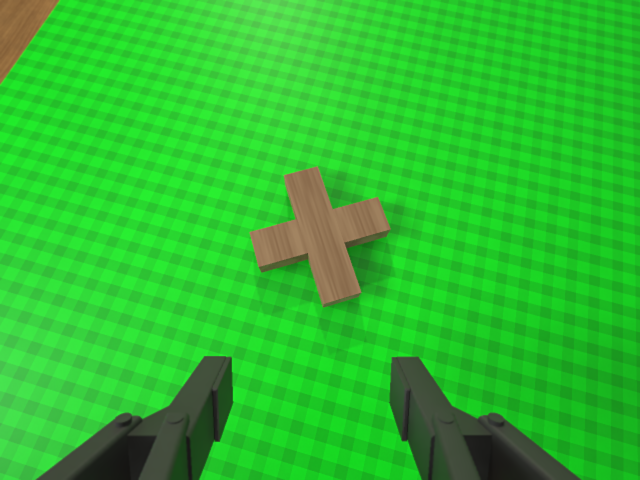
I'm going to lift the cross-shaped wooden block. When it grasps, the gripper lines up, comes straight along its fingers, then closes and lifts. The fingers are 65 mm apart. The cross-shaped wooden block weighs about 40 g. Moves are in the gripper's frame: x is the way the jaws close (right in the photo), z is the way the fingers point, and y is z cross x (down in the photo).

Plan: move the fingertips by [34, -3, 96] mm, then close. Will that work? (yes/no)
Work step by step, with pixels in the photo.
Open fingertips: [315, 296] and [412, 296]
Their height above the table: 11 mm
Way in: clear.
The fingers overlap it by 7 mm from their tips.
They meet a corner or a slope.
That's too steep for friction to hold.
Answer: no

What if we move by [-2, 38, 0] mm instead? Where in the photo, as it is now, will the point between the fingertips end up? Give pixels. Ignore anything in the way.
[306, 460]

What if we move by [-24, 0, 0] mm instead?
[253, 379]

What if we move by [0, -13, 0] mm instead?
[312, 351]

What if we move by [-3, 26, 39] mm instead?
[305, 384]

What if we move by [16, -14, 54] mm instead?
[342, 302]

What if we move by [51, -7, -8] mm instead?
[442, 374]

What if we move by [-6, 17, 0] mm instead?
[297, 416]

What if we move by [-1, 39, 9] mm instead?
[308, 446]
